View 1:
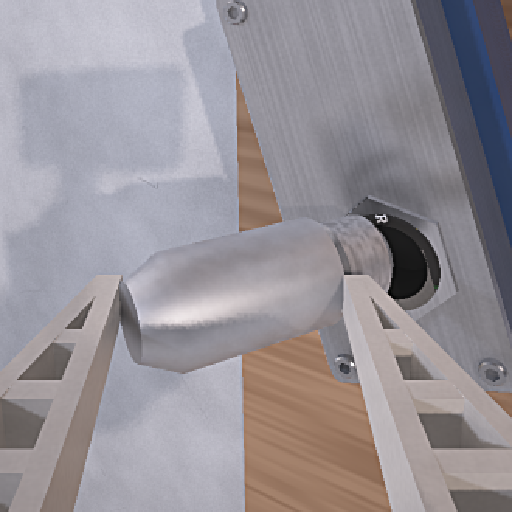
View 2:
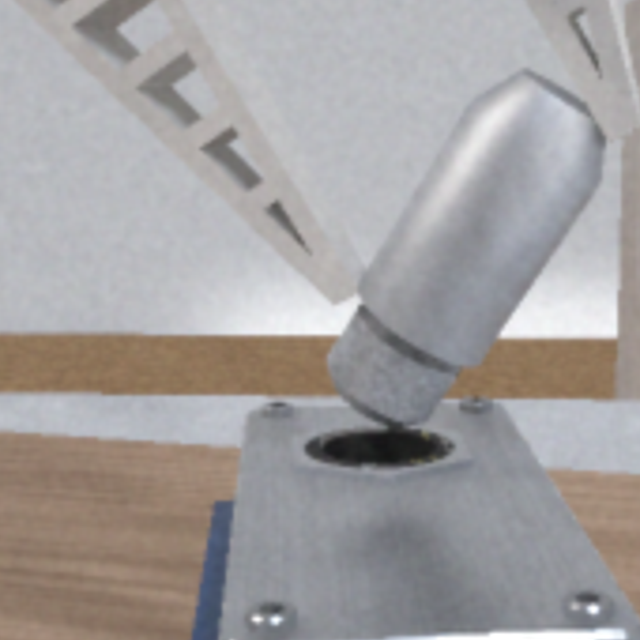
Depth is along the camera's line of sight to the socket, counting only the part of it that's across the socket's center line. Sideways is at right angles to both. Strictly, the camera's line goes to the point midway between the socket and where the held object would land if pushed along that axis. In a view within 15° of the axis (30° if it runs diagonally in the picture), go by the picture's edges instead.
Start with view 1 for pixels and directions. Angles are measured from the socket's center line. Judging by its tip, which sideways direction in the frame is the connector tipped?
Right

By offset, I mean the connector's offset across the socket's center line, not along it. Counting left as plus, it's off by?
3.2 mm

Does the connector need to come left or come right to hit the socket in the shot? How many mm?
Right, 3.2 mm

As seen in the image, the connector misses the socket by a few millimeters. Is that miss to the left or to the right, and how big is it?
To the left, 3.2 mm

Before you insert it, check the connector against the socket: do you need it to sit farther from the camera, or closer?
Farther
